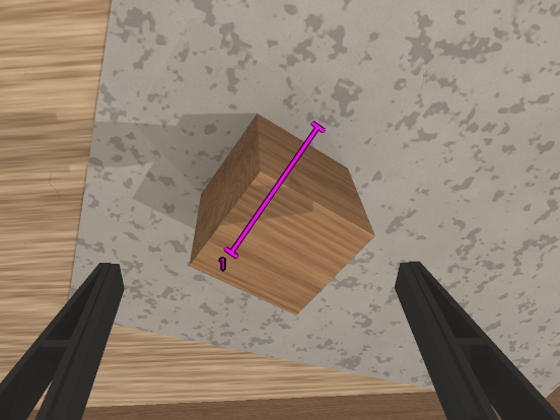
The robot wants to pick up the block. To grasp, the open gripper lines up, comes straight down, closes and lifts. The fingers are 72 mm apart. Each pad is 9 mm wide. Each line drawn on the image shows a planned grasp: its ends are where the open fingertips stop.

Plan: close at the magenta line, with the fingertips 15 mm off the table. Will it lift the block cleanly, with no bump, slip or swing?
Yes.
